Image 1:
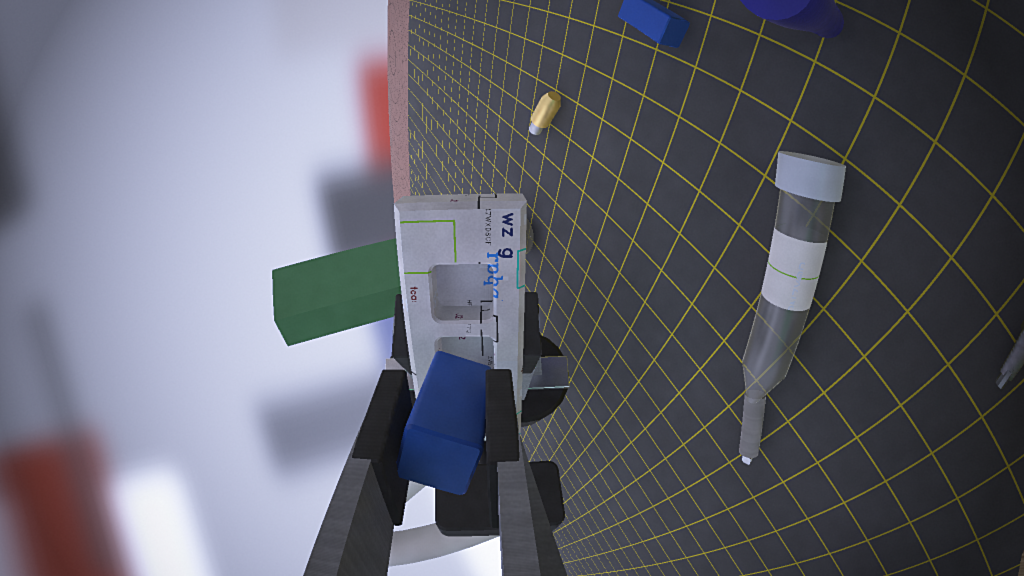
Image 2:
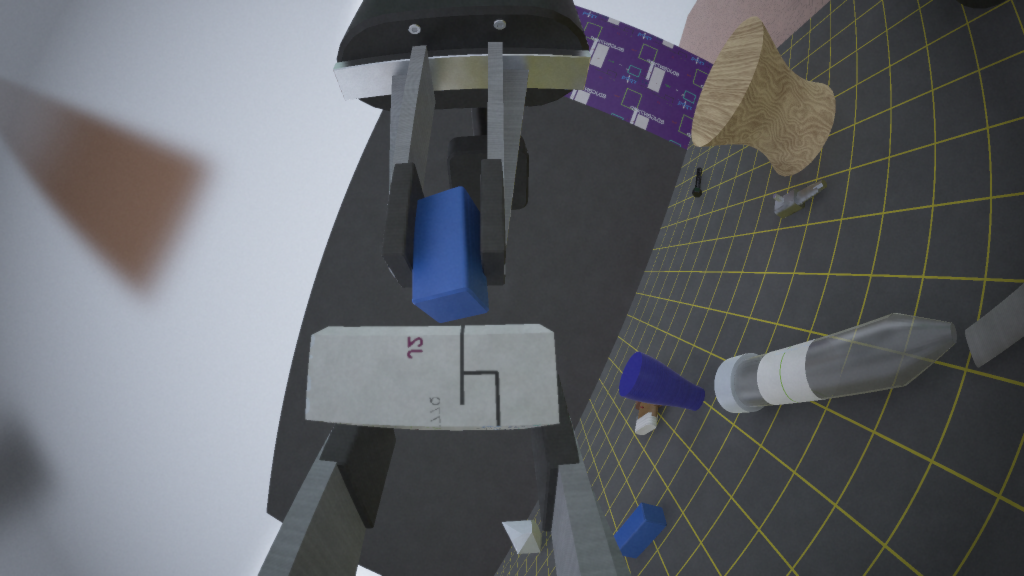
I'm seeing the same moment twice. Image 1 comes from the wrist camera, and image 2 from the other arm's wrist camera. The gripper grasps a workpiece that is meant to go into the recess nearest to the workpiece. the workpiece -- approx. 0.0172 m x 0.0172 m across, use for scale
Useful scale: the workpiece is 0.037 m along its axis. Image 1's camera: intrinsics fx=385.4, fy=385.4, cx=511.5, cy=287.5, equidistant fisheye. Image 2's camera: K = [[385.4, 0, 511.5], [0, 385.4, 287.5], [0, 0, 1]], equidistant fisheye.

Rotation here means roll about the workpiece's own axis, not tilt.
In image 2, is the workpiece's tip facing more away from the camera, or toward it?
toward
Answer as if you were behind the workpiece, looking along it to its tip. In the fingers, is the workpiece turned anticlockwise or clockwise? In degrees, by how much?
clockwise, 19°
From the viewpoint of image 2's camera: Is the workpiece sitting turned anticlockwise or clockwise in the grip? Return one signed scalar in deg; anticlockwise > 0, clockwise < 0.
19
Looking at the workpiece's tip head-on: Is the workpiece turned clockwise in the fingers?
no
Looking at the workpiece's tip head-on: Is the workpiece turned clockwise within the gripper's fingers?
no
